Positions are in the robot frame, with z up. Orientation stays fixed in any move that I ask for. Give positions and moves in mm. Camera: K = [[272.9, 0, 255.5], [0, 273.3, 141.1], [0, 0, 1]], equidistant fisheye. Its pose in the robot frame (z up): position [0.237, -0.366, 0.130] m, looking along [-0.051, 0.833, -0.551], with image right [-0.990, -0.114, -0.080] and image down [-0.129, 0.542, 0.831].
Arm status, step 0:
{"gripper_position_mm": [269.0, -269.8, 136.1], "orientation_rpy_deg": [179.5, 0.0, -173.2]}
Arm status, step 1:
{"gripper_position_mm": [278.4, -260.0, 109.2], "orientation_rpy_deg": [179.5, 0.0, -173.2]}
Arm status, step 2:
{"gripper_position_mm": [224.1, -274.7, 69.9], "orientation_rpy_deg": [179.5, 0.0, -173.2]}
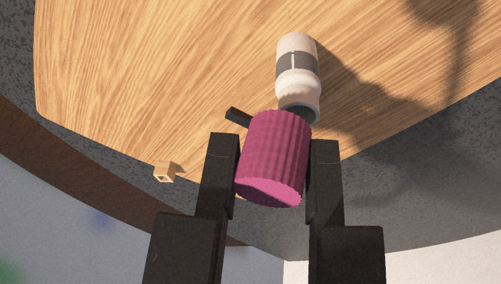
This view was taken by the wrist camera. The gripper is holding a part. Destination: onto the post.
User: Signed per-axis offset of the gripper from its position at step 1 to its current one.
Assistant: [-54.3, -14.7, -39.3]

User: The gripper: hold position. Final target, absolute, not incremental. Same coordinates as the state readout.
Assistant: [224.1, -274.7, 69.9]
